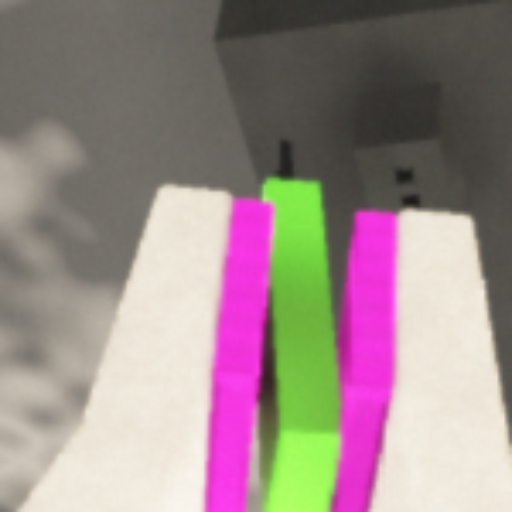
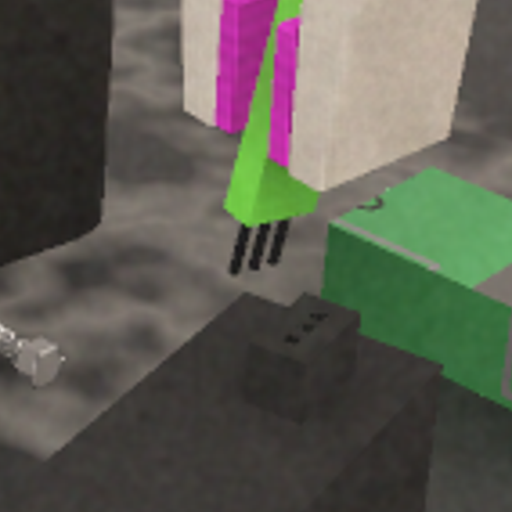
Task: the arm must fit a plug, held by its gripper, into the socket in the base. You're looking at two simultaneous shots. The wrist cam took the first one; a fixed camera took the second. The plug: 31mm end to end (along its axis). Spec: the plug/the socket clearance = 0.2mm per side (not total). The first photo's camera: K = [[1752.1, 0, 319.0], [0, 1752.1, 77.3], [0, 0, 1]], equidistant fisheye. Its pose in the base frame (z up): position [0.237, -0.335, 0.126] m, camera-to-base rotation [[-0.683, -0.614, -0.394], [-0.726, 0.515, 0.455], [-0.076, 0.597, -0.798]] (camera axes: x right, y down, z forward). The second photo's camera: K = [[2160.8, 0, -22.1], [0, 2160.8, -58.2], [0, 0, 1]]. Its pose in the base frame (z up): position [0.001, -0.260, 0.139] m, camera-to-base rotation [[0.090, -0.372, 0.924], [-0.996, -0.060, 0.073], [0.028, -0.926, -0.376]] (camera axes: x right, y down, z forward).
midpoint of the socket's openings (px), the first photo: [410, 203]
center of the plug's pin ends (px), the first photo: [280, 174]
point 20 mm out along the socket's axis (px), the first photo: [398, 408]
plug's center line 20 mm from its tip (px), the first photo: [293, 361]
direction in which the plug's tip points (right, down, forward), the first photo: [-0.06, -0.53, 0.85]
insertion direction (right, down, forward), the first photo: [0.08, -0.60, 0.80]
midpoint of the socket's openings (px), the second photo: [305, 327]
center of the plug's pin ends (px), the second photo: [253, 268]
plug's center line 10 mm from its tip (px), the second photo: [277, 181]
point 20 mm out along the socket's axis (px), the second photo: [324, 136]
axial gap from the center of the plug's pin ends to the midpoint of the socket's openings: 1.0 mm
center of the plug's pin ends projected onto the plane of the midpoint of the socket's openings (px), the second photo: [252, 277]
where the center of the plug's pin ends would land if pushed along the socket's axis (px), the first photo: [282, 166]

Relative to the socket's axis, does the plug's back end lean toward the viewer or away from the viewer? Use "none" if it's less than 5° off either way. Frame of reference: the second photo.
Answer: none

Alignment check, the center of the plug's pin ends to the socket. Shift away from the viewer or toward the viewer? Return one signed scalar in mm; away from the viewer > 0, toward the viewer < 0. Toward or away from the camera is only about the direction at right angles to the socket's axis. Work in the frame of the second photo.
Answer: -8.0

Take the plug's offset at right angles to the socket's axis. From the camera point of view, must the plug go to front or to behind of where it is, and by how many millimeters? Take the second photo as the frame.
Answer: To front, 8.0 mm

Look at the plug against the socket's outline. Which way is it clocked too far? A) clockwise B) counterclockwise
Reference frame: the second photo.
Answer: A

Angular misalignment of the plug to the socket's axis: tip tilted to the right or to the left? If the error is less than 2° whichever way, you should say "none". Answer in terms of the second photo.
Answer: left
